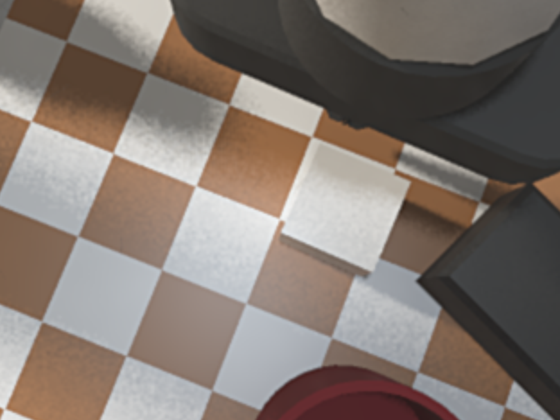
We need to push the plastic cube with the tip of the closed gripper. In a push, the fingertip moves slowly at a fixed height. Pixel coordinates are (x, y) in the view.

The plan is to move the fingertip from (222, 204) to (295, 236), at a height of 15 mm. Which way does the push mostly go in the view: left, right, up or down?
right

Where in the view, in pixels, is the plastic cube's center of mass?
(341, 212)

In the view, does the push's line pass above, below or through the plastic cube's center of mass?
Below it

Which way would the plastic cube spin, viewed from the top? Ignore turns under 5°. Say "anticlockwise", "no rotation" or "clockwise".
anticlockwise
